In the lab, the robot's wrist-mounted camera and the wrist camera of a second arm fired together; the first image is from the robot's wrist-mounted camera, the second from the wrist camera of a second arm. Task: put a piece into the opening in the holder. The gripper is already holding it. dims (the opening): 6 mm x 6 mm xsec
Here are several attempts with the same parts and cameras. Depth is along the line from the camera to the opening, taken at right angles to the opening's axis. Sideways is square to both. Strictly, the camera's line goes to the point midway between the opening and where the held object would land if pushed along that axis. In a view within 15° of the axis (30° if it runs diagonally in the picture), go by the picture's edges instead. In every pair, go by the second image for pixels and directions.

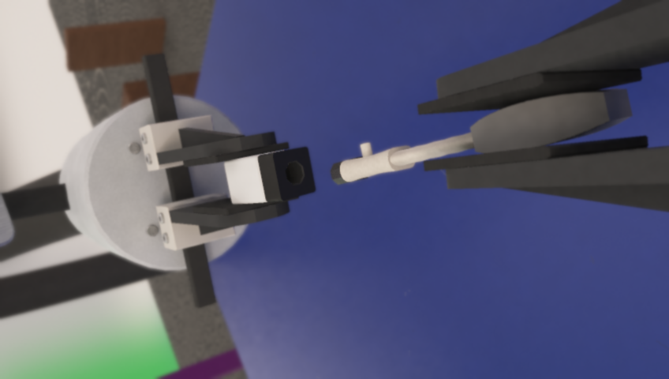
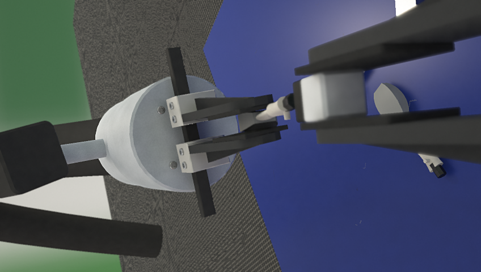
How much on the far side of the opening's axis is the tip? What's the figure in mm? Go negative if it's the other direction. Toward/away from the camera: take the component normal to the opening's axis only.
-0.4
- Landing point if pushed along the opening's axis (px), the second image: x=311, y=96
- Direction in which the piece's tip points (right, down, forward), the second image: [0.19, -0.08, -0.98]

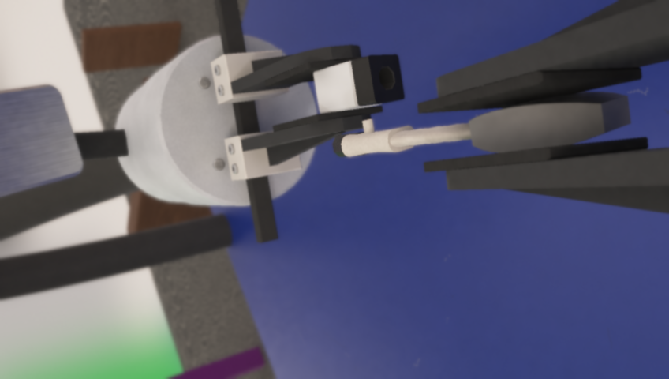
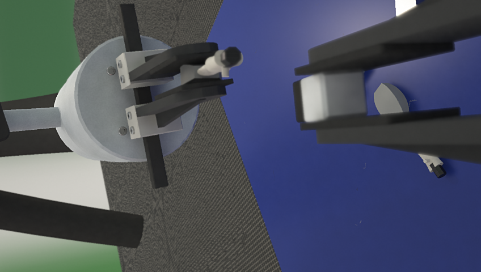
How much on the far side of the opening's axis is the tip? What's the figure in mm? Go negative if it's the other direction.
-18.1
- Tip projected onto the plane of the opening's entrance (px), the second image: x=234, y=54
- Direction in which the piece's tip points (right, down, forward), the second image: [0.26, 0.03, -0.97]

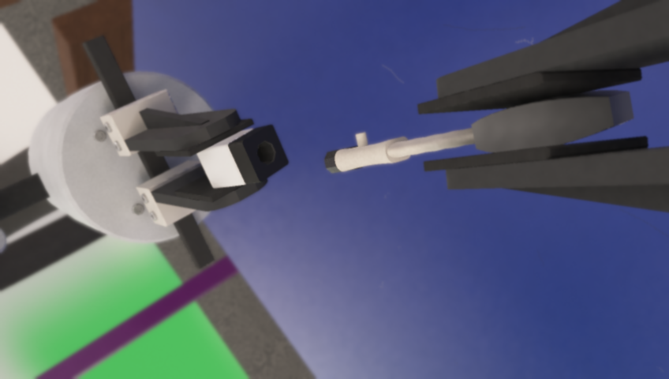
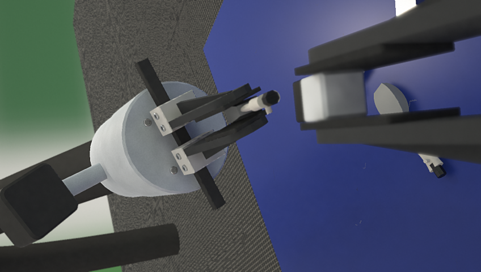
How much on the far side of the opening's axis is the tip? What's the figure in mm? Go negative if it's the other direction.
-4.7
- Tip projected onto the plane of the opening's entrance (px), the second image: x=297, y=90
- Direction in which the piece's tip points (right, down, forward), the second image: [0.19, -0.01, -0.98]
